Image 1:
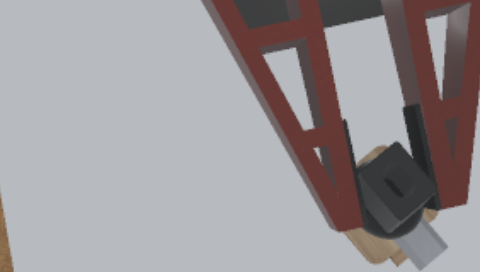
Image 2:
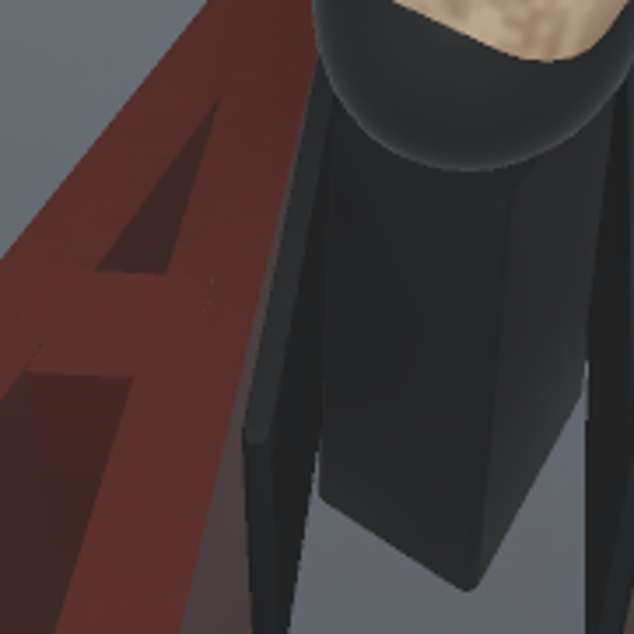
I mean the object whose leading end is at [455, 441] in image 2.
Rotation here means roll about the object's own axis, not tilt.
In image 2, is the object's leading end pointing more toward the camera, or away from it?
Away

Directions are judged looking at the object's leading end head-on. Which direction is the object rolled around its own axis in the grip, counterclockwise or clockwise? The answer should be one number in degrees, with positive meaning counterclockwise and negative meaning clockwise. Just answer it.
+28

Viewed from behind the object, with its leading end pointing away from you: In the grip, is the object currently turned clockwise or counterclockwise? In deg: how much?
Clockwise, 28°
